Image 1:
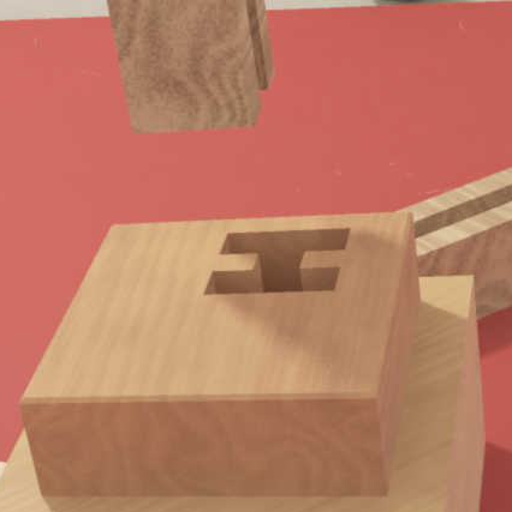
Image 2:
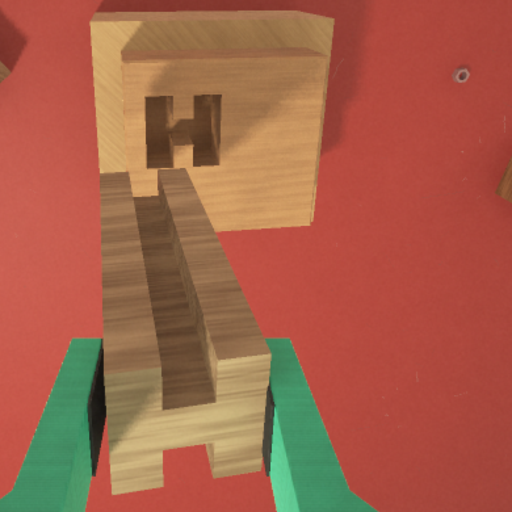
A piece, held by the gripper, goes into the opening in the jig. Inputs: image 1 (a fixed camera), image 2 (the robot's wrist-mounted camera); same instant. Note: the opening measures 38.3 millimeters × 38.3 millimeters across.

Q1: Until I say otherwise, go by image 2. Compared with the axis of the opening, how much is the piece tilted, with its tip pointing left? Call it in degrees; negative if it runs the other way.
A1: +2
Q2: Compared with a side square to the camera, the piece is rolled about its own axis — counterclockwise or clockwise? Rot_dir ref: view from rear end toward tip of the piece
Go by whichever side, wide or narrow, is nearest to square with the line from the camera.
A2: Clockwise
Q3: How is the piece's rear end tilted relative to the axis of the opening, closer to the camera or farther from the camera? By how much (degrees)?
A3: 1° farther
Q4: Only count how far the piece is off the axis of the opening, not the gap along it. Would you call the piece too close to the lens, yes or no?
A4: No
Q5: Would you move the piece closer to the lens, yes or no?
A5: Yes
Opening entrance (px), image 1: [278, 260]
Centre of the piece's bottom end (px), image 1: [205, 102]
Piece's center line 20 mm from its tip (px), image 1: [194, 40]
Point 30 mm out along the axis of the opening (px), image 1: [265, 168]
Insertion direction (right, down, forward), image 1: [0.15, 0.85, 0.51]
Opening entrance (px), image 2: [183, 132]
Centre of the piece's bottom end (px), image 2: [144, 209]
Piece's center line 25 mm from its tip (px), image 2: [150, 238]
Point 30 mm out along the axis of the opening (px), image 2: [192, 152]
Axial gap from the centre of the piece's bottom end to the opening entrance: 42.0 mm
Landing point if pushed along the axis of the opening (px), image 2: [139, 171]
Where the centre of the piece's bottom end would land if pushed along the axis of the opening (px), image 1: [225, 227]
